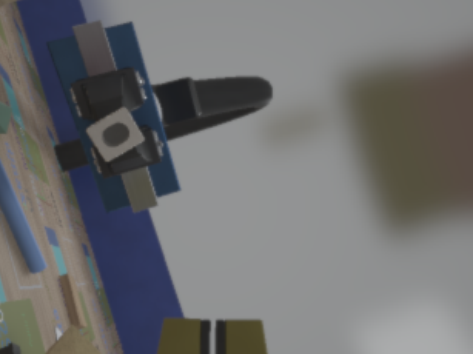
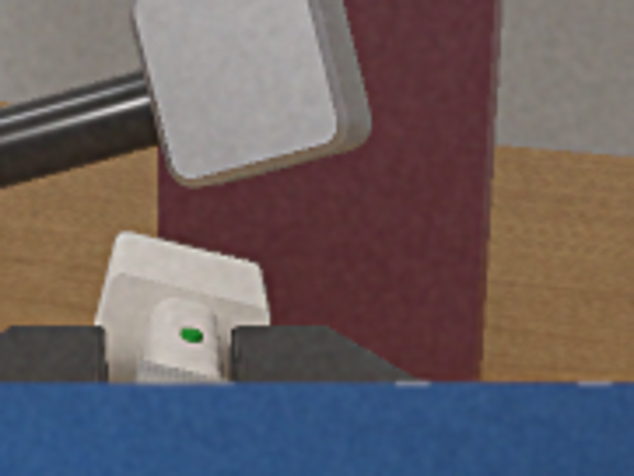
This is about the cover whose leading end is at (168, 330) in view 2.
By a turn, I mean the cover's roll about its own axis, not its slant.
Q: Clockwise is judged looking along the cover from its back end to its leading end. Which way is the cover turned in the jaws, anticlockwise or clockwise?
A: Clockwise
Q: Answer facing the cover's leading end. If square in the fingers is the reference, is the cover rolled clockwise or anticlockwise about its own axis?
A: Anticlockwise
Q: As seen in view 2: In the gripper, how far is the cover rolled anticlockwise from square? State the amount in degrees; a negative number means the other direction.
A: -14
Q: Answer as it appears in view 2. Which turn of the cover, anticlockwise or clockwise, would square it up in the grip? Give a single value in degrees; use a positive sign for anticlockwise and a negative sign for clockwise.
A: 14
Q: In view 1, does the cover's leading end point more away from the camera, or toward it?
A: Toward
